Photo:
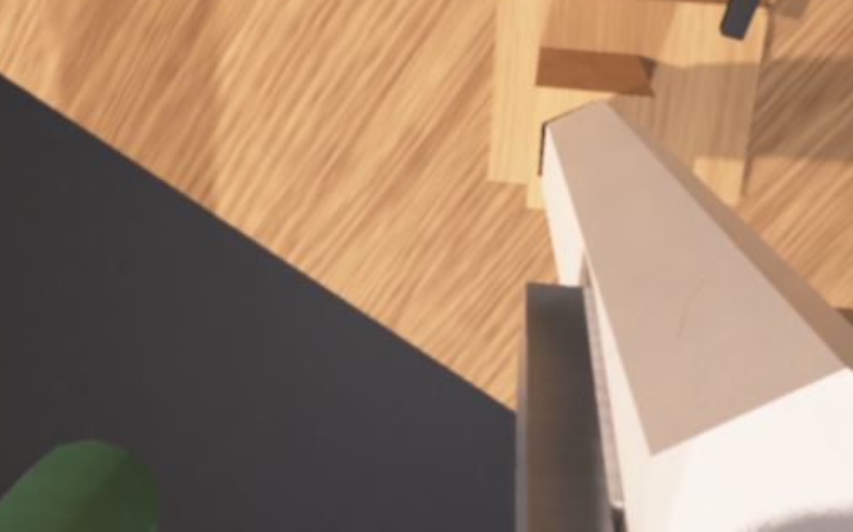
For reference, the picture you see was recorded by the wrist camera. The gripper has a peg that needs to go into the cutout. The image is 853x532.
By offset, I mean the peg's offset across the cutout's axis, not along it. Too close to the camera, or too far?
Too close.
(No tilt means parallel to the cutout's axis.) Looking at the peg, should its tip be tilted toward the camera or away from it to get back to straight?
toward
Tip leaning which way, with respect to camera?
Away from the camera.
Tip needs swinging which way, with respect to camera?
Toward the camera.
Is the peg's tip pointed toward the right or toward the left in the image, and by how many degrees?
Toward the left, 6°
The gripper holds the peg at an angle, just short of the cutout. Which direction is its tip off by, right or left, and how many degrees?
Left, 6 degrees
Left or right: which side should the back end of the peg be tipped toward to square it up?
Left
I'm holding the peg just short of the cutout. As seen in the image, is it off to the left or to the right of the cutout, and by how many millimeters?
To the right, 2.7 mm
